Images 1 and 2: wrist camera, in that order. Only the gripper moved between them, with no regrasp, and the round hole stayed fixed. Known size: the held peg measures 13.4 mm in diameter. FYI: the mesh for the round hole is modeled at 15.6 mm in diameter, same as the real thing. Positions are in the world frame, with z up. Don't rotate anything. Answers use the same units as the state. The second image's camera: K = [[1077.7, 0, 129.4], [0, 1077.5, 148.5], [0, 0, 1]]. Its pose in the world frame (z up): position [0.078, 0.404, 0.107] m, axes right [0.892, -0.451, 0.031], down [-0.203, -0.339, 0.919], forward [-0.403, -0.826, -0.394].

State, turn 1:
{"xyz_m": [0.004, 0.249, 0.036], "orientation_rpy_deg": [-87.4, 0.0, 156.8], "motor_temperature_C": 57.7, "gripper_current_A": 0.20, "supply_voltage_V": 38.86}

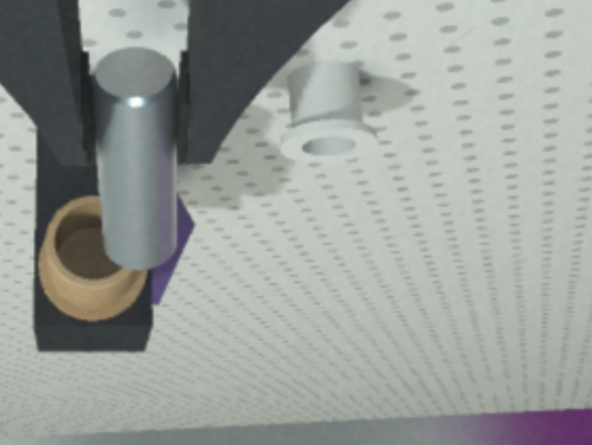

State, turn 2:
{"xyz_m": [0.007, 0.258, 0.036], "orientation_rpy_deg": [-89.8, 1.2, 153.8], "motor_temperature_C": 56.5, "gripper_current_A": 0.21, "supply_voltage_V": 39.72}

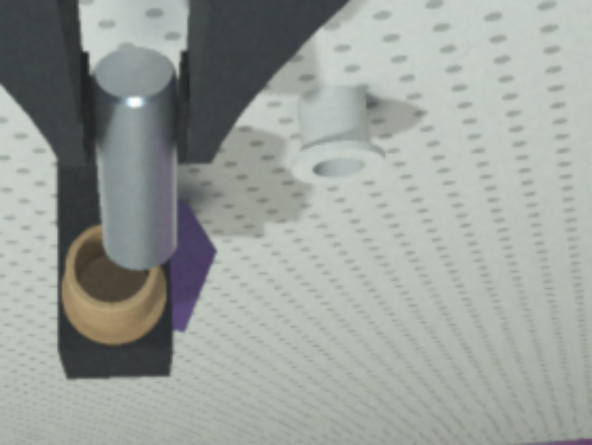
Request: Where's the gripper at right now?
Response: [0.007, 0.258, 0.036]
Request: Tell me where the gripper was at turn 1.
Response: [0.004, 0.249, 0.036]
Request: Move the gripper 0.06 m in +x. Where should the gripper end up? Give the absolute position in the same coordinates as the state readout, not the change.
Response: [0.067, 0.258, 0.036]
